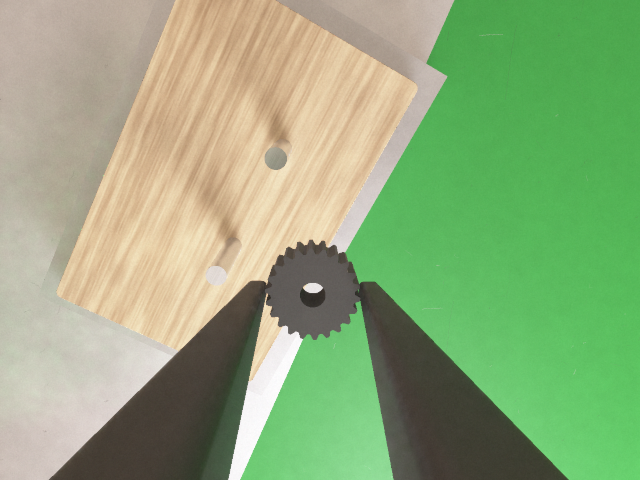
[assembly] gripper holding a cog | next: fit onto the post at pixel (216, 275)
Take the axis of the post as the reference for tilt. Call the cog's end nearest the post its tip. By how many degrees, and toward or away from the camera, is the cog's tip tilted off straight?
5 degrees, away from the camera.
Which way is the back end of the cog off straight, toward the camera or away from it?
Toward the camera, by 5°.
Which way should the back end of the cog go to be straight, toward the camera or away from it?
Away from the camera, by 5°.
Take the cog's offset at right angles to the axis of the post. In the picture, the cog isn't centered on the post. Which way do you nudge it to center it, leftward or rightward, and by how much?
Leftward, 39.0 mm
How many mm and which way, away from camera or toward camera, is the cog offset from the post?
15.8 mm toward the camera.
